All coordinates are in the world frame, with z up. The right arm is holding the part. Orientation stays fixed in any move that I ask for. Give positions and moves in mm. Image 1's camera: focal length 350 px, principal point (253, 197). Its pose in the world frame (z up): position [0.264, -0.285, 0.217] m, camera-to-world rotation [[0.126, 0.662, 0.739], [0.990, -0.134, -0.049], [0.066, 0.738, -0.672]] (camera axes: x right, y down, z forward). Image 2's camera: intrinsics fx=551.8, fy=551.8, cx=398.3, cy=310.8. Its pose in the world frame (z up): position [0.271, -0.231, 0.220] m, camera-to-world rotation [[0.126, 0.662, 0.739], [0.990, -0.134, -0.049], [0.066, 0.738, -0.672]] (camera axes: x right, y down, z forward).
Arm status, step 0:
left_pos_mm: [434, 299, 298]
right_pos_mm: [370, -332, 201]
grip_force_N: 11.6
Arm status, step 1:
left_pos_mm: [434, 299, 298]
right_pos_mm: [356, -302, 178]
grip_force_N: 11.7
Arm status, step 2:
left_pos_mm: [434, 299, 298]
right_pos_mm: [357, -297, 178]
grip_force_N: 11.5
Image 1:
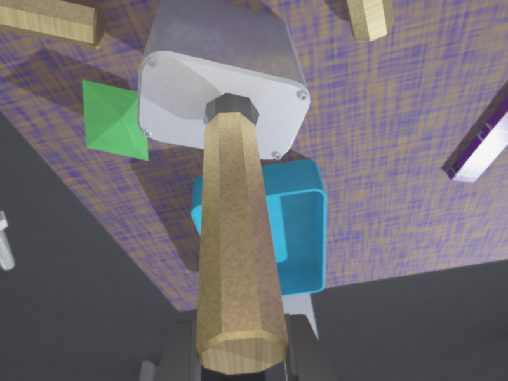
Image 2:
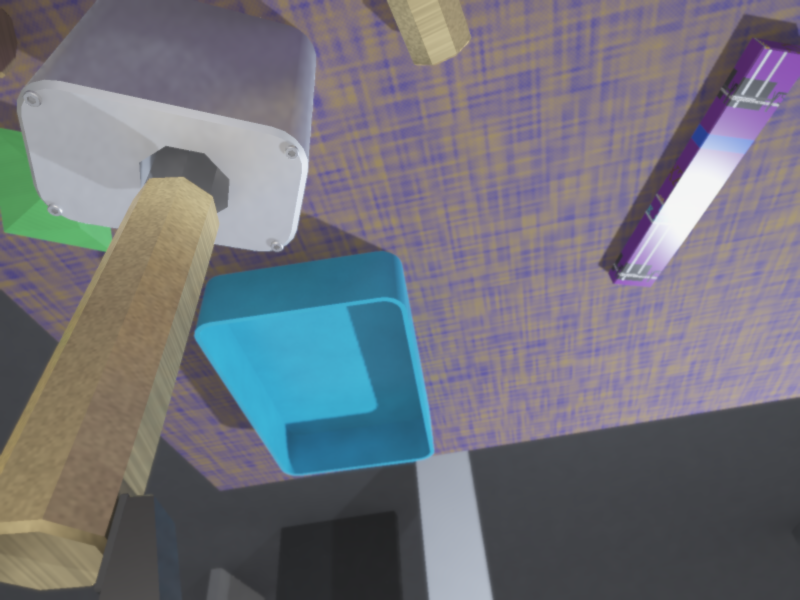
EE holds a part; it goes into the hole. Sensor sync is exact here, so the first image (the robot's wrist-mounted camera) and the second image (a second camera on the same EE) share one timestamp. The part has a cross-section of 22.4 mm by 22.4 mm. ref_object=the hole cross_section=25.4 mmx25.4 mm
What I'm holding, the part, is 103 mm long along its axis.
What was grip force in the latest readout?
11.5 N

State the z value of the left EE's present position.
298 mm

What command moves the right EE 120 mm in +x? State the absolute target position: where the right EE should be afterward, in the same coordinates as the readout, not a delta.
[477, -297, 178]
